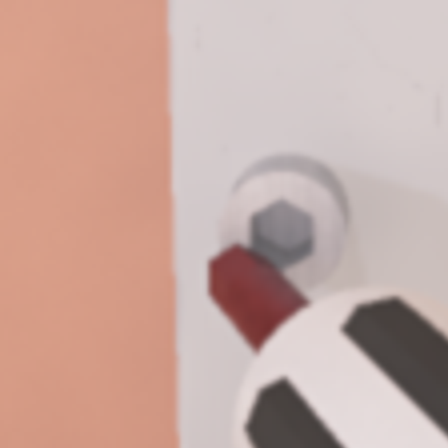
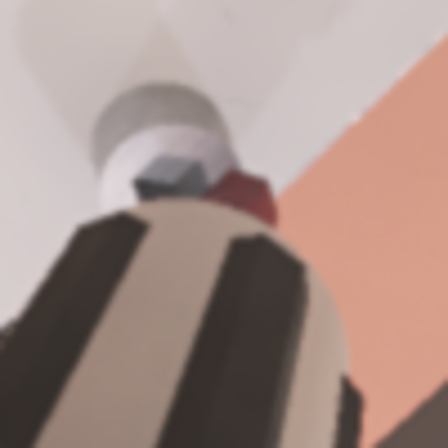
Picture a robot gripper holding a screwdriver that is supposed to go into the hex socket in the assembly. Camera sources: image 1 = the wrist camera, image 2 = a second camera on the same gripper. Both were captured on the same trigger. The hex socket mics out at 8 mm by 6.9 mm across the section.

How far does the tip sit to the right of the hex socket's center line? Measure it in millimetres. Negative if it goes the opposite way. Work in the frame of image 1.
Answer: -3
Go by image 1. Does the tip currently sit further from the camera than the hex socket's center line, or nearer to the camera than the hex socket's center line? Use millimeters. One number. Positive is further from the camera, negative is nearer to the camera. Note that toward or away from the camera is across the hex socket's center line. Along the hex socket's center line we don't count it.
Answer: 5
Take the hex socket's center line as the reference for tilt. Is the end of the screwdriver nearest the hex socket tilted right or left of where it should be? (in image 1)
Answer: left
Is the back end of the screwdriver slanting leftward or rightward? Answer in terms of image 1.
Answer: It slants rightward.
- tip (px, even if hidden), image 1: (235, 274)
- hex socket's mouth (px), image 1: (281, 234)
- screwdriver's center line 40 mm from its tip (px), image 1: (347, 400)
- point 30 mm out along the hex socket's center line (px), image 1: (256, 318)
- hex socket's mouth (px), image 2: (172, 189)
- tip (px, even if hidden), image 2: (241, 203)
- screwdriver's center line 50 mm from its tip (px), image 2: (178, 373)
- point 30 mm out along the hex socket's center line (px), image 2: (221, 361)
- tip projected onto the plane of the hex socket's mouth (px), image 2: (237, 192)
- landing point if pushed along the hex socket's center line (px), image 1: (237, 269)
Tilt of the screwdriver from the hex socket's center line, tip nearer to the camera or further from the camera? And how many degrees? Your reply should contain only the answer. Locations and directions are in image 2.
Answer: further, 17 degrees
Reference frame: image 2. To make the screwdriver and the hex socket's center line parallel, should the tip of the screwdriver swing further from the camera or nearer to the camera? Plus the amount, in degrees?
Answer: nearer, 17 degrees
